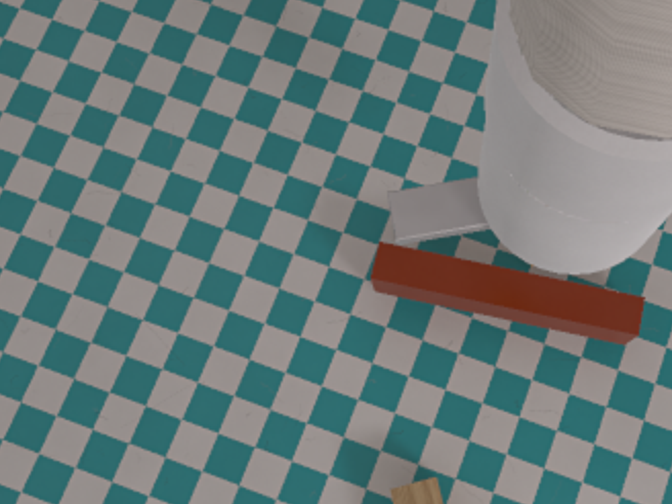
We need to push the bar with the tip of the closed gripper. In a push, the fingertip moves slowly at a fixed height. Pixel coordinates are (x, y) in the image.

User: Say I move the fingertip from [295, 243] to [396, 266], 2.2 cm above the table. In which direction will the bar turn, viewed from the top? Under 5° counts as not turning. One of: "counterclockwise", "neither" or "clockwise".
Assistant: neither
